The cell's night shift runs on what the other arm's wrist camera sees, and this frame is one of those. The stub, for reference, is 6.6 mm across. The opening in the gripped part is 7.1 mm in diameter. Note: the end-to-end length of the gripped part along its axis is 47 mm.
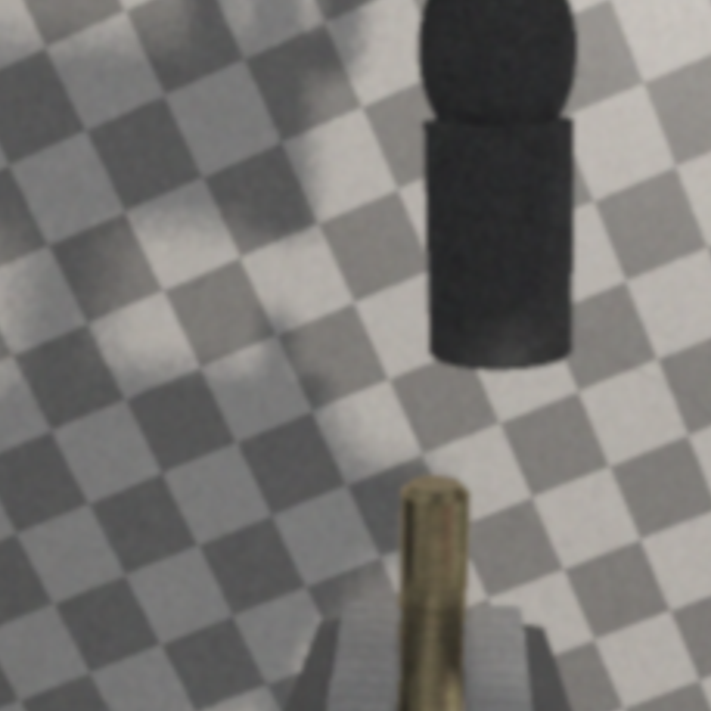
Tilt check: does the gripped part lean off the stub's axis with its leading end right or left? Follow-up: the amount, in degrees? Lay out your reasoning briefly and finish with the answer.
Leading end at (500, 353)
20 mm back along its center line: (497, 93)
If it were straight, that would be at (510, 93)
The difference has a component of 12.9 px left
At about 13.37 px/mm, that's 12.9 / 13.37 = 1.0 mm
Its back end leans asin(1.0 / 20) = 3° that way, so its leading end points right
Answer: right, 3 deg
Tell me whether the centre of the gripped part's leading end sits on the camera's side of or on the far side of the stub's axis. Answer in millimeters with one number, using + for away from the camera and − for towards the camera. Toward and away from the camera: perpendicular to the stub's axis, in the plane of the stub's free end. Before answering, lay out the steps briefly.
Leading end at (500, 353), stub at (435, 483)
Gap along the axis ≈ 17.1 mm
Pushed straight on, it lands at (493, 556)
Its miss has a component of 71.3 px towards the camera
Scale that way ≈ 3.82 px/mm
Offset = 71.3 / 3.82 = 18.7 mm
Answer: -18.7
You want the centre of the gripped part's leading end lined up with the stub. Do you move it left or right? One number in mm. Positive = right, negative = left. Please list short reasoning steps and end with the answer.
Leading end at (500, 353), stub at (435, 483)
Gap along the axis ≈ 17.1 mm
Pushed straight on, it lands at (493, 556)
Its miss has a component of 59.3 px right
Scale that way ≈ 11.44 px/mm
Offset = 59.3 / 11.44 = 5.2 mm
Answer: -5.2
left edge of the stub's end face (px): (409, 482)
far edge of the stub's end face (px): (436, 475)
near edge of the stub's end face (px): (435, 491)
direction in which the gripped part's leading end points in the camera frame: [0.02, 0.96, 0.29]
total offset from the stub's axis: 19.4 mm
